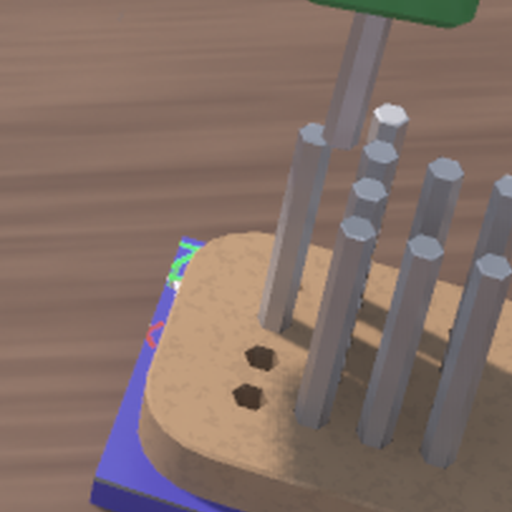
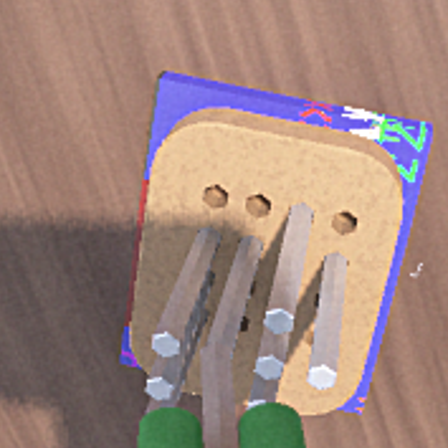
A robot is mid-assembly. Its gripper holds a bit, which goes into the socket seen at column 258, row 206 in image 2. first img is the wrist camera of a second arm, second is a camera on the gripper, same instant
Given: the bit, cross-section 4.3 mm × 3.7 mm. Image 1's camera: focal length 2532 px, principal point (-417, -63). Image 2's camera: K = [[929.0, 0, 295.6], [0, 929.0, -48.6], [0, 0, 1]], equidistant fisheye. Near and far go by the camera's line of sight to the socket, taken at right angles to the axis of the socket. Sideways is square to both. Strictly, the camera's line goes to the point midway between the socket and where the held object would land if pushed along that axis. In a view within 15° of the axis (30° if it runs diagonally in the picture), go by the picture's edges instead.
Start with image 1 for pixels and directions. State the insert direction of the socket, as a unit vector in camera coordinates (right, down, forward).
[0.01, 0.78, 0.62]
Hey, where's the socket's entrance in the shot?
(262, 358)
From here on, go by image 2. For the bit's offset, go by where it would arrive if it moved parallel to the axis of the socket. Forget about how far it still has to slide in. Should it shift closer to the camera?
Yes
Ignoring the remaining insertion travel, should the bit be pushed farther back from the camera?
No.
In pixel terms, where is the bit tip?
(215, 353)
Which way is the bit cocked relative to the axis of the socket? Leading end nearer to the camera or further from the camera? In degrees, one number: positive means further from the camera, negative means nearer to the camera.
0
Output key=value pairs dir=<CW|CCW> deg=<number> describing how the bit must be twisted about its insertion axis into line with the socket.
dir=CW deg=11
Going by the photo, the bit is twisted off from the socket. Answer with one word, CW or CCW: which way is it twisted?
CCW
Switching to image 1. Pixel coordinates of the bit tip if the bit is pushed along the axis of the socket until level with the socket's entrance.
(286, 364)
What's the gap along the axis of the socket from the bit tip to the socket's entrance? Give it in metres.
0.0396 m
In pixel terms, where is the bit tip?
(339, 142)
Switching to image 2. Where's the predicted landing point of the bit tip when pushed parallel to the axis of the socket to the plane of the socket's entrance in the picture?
(256, 222)
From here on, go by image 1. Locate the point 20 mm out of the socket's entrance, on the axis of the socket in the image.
(286, 250)
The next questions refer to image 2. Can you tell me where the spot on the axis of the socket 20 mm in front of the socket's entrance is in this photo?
(240, 262)
